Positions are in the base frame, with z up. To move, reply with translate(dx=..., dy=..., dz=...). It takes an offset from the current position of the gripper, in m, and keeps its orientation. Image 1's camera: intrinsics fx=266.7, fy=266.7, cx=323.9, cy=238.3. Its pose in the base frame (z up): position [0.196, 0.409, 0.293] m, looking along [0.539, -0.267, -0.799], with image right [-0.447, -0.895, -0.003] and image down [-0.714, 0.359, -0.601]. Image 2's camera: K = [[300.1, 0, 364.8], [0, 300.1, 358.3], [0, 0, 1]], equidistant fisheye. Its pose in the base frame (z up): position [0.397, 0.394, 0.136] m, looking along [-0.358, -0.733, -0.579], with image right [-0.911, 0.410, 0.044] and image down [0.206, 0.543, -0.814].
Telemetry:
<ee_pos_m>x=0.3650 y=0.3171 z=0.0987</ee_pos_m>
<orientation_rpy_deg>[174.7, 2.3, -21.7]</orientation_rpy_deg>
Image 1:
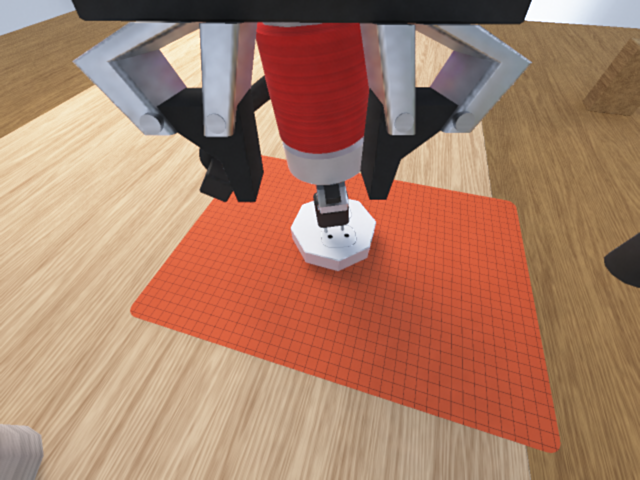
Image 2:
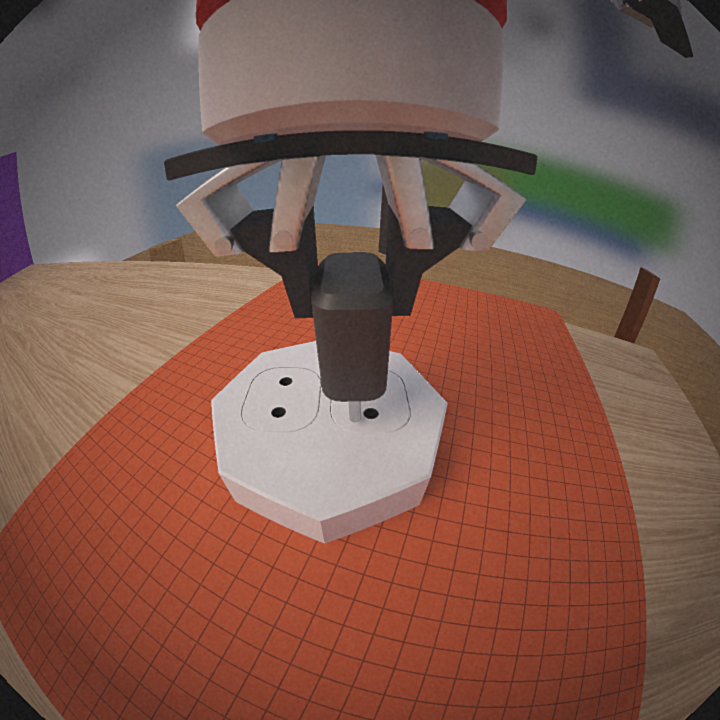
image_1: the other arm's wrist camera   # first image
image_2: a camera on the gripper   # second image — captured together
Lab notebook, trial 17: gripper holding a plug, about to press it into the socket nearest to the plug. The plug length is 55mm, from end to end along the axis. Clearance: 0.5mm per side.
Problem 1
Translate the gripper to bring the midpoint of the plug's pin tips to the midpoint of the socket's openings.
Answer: translate(dx=-0.0074, dy=-0.0015, dz=-0.0023)
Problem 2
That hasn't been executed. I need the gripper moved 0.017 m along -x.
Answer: translate(dx=-0.0170, dy=0.0000, dz=0.0000)
